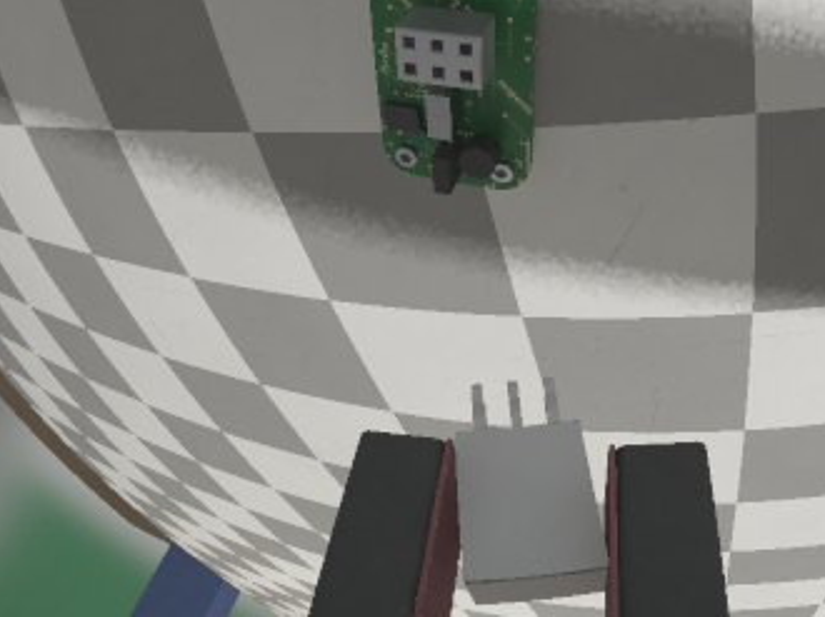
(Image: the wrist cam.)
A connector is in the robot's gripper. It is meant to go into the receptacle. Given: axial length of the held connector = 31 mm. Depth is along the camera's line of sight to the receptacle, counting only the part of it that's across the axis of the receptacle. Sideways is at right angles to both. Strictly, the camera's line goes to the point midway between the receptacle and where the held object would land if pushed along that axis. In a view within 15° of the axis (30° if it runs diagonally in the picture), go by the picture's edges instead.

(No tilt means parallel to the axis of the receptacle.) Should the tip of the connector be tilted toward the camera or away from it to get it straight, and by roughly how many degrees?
Toward the camera, 7°
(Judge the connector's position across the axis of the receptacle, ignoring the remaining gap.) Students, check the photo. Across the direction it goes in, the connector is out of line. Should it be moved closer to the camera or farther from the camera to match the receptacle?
Closer
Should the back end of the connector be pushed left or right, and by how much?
Left, 16°
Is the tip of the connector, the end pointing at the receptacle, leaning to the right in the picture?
No
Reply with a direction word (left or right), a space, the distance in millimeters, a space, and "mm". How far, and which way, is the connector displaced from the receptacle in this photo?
right 31.5 mm
